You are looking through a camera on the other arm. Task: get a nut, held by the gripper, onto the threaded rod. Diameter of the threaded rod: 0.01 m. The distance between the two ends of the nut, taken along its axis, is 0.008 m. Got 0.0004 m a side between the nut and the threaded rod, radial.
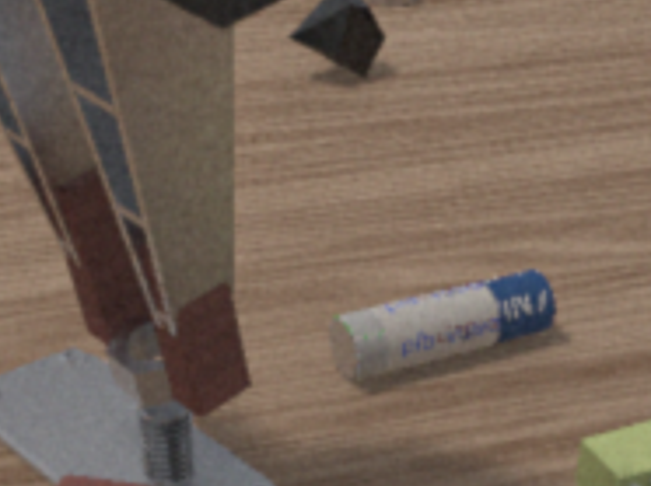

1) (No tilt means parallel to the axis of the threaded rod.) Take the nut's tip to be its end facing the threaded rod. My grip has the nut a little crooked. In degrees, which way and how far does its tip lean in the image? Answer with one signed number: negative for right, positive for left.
-9°
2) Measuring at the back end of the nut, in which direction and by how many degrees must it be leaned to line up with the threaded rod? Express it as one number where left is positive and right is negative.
-9°
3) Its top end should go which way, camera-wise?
Away from the camera.
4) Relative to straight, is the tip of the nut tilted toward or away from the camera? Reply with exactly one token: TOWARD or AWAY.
AWAY
